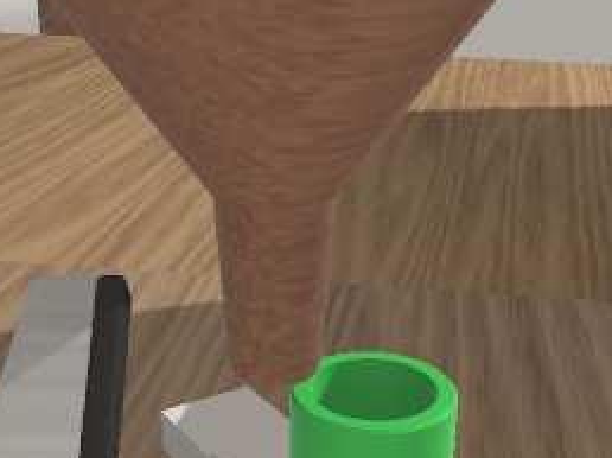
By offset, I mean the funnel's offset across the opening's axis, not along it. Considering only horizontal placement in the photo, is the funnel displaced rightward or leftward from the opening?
It's displaced leftward.

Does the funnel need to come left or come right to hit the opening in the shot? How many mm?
Right, 12 mm

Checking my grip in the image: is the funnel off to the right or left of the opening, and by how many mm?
Left, 12 mm

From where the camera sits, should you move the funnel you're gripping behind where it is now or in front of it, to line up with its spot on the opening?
Behind

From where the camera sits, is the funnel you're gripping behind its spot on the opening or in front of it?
In front

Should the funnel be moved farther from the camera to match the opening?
Yes

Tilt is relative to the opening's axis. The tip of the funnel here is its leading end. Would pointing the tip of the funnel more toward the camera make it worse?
No

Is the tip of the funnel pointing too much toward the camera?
No
